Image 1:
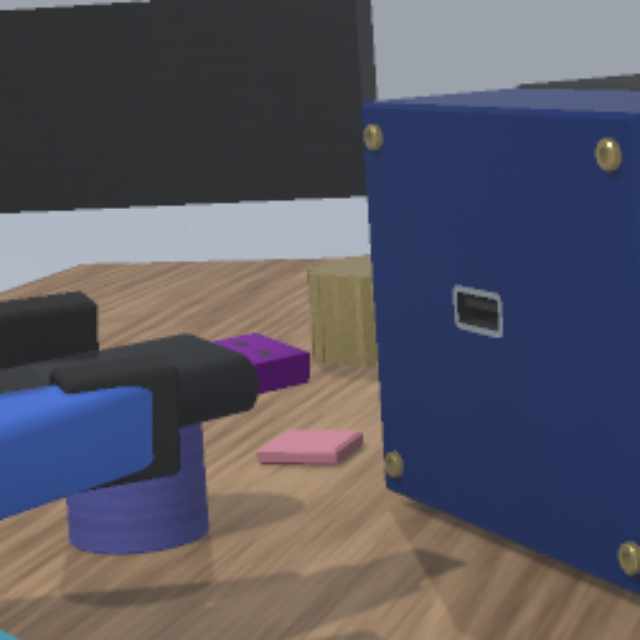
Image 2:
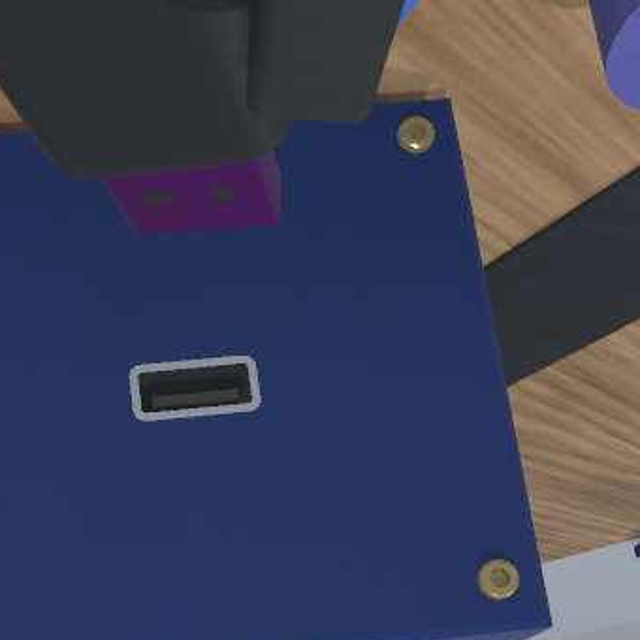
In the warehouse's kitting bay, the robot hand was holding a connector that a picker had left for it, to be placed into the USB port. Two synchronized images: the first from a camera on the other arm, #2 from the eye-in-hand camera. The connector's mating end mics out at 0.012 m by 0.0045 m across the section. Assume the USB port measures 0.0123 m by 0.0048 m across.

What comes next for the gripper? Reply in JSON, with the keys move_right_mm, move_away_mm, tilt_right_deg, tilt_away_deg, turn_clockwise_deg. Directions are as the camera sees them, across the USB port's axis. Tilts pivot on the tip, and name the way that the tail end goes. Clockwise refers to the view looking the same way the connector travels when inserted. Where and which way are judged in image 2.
{"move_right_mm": 0.7, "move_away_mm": -2.3, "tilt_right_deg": 17, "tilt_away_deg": 4, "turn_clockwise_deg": -9}
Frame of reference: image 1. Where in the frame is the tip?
(282, 357)
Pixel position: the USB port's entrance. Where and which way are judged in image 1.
(477, 311)
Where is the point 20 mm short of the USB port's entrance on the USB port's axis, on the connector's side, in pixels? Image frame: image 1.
(358, 328)
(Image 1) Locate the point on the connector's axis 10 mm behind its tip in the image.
(228, 369)
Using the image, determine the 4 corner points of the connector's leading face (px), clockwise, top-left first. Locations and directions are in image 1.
(255, 331), (311, 352), (310, 383), (254, 361)
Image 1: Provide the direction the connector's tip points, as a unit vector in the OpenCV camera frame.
[0.73, -0.08, 0.68]
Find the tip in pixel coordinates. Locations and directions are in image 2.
(208, 205)
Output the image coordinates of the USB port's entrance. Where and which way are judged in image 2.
(194, 388)
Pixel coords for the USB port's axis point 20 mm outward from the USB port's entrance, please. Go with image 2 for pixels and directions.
(205, 303)
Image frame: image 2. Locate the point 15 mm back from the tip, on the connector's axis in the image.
(157, 96)
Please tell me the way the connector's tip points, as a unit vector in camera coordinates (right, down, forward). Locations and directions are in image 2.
[0.25, 0.17, 0.95]
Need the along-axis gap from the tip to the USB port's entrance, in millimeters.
32.3
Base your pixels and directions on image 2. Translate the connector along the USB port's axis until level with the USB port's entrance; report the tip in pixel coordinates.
(190, 367)
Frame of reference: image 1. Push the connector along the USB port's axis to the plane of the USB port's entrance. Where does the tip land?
(479, 327)
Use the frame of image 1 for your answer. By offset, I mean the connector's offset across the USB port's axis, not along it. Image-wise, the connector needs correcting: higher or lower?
Higher
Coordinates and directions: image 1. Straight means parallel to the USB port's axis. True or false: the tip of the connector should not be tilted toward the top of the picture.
True
